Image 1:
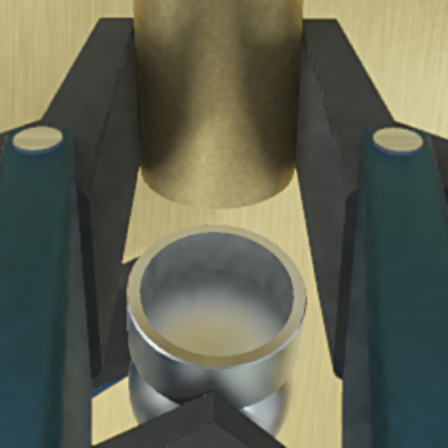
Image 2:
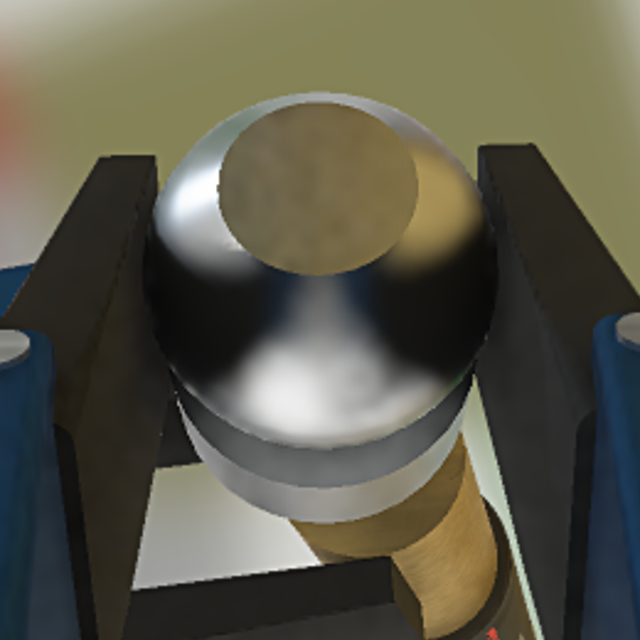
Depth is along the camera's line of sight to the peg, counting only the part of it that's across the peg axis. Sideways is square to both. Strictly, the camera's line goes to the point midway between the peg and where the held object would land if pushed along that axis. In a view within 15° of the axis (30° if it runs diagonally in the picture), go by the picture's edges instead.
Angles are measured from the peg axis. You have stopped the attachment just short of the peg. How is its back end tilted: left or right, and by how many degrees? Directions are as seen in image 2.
Right, 9.4°
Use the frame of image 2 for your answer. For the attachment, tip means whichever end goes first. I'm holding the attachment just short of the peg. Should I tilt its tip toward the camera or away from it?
Toward the camera.
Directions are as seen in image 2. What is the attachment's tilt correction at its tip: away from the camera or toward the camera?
The tip needs 6.1° toward the camera.
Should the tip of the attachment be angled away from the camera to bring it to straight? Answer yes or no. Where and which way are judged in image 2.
no
